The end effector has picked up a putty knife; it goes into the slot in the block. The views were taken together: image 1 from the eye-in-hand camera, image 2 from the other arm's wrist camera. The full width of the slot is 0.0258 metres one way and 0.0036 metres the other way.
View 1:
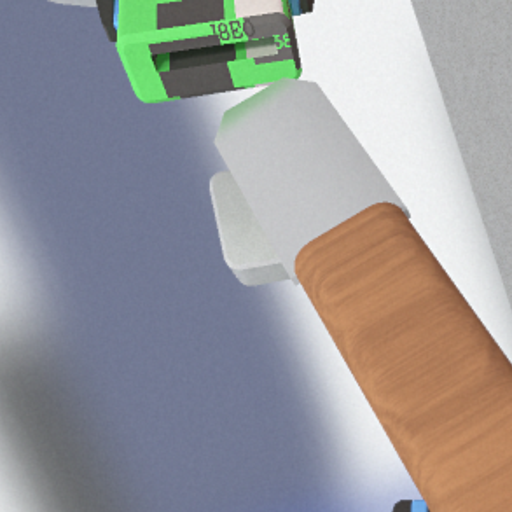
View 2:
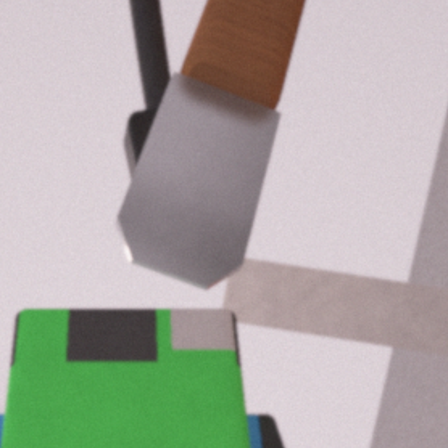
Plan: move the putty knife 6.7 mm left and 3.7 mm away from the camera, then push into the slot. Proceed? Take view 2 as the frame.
No. Swing the putty knife's rear end 15° left, pivoting on its tip. Roll it 13° clockwise, as seen from its rear end. Then make that move, and push it straight in.
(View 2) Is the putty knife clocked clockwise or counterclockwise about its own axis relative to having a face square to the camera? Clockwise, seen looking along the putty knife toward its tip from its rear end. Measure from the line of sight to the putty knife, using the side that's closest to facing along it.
counterclockwise
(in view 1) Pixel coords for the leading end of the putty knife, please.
[254, 96]
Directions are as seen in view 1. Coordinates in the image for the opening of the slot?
[215, 54]
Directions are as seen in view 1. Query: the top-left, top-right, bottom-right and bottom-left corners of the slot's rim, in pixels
[150, 55], [273, 36], [278, 54], [156, 72]
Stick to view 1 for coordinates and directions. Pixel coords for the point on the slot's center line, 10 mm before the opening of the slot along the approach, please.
[216, 79]
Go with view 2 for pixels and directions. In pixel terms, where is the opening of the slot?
[131, 338]
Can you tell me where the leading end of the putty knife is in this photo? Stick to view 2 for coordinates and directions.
[169, 274]
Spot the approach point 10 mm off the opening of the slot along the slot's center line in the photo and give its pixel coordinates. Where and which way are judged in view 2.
[131, 296]
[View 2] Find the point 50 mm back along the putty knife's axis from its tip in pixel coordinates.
[223, 105]
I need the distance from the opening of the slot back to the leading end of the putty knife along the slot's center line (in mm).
11.3 mm
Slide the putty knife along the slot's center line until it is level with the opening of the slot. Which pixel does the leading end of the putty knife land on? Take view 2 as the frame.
[171, 322]
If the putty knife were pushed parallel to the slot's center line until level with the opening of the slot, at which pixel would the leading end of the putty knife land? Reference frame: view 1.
[251, 68]
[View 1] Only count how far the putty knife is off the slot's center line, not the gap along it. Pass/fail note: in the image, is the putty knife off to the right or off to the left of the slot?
Off to the right
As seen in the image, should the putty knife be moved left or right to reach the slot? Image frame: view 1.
Left
